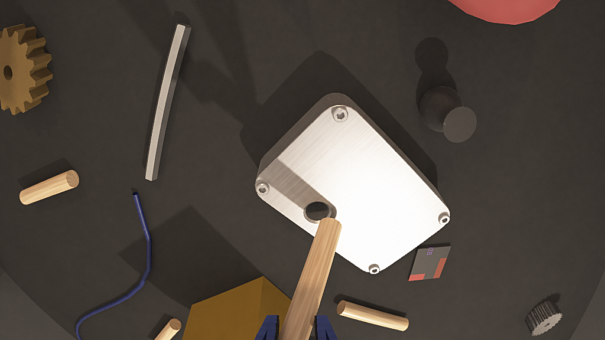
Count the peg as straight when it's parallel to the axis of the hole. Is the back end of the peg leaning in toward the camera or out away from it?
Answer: away

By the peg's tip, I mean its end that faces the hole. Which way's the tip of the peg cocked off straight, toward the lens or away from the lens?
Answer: Toward

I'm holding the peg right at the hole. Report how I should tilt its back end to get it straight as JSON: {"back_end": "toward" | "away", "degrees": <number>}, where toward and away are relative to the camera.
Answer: {"back_end": "toward", "degrees": 9}

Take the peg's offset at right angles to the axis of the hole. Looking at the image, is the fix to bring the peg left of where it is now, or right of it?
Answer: The fix is to bring it left.

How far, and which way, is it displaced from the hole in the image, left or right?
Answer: 5.8 mm right

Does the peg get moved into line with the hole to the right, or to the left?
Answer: left

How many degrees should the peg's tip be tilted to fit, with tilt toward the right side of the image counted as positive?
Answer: -18°

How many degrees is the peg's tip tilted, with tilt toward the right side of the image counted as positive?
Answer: 18°

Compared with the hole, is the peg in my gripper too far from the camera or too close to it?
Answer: It's too far from the camera.

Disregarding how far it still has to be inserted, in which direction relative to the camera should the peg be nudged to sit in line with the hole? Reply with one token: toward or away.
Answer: toward

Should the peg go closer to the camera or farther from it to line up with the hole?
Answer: Closer
